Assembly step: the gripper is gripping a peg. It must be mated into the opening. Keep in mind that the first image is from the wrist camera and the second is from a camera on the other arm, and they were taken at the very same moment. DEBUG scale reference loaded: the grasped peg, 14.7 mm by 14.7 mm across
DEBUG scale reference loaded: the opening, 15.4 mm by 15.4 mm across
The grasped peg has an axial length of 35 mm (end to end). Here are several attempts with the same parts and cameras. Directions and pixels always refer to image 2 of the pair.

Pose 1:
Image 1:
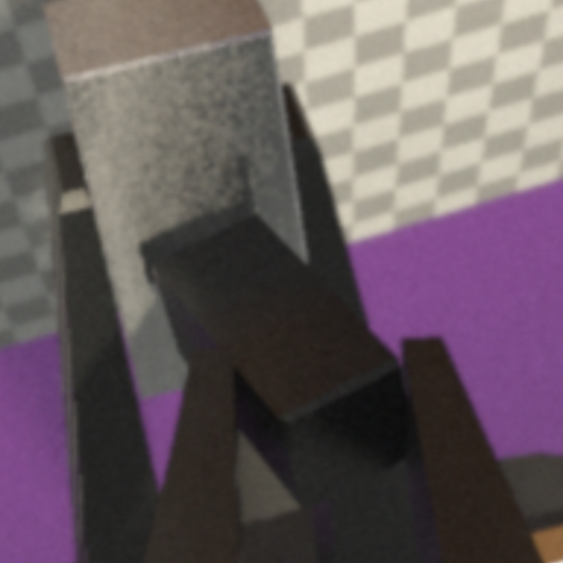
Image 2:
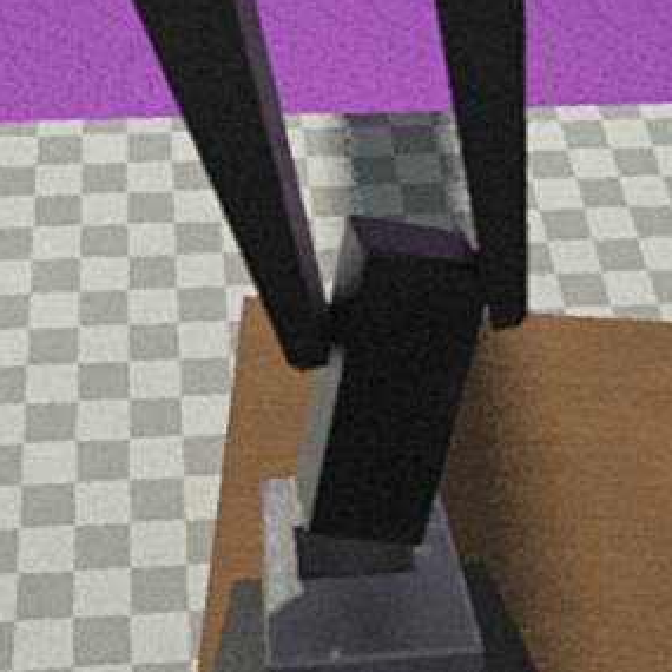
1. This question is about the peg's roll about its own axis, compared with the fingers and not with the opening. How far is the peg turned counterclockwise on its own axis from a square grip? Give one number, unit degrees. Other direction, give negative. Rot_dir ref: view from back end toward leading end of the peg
10
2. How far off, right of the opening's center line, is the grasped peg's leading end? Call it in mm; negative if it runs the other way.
1
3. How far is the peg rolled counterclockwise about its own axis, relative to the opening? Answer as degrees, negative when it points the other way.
4
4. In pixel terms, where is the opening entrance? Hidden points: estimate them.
(352, 548)
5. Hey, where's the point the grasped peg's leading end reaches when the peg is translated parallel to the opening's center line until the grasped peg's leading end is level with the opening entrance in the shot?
(358, 565)
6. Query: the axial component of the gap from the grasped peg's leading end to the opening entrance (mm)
7 mm

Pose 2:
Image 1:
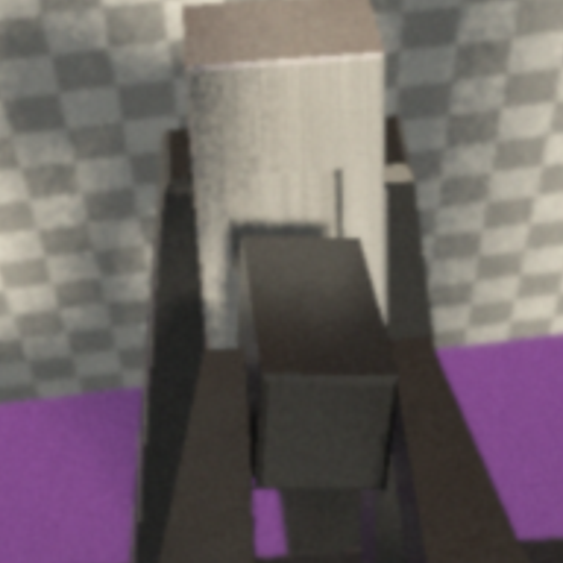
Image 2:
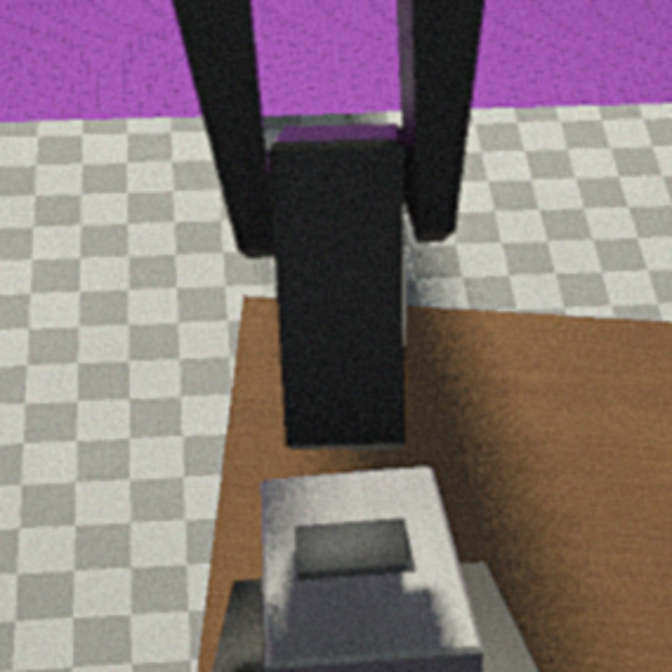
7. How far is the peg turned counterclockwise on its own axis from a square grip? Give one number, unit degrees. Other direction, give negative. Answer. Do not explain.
-6
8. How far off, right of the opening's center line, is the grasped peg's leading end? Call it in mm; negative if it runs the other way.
0
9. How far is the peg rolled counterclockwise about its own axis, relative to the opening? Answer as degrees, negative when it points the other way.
-6
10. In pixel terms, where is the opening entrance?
(352, 548)
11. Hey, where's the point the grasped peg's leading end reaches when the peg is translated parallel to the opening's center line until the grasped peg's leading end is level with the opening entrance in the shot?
(354, 547)
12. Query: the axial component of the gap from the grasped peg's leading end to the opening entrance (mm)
17 mm
